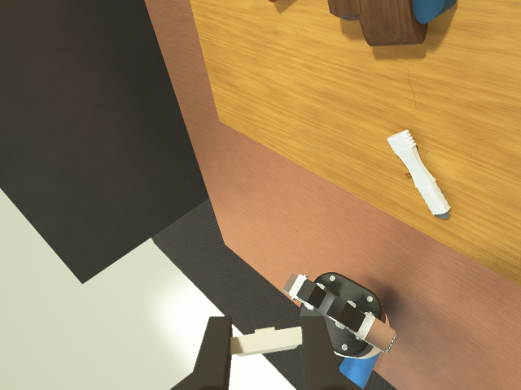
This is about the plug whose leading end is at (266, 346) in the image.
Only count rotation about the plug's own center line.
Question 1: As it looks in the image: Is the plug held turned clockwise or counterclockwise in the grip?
counterclockwise
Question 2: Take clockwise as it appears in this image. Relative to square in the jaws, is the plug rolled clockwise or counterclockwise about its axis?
counterclockwise
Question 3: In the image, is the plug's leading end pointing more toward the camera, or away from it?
away
